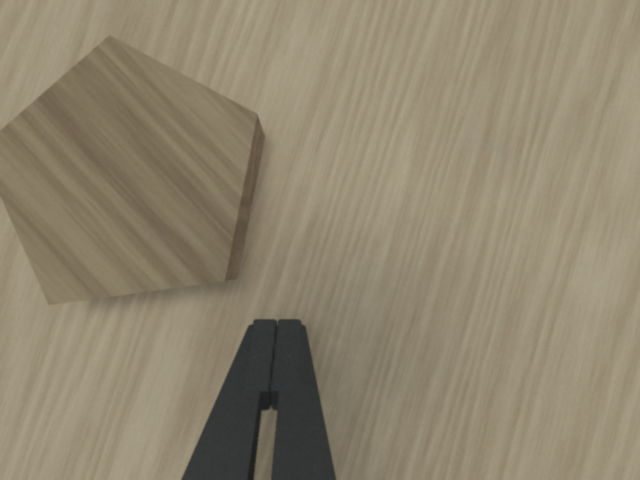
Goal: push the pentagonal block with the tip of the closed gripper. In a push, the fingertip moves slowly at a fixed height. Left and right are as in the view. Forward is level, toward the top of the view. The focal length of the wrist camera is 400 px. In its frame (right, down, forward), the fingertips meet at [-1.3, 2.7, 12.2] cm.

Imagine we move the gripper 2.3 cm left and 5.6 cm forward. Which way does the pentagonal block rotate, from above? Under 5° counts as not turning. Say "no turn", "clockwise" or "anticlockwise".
anticlockwise
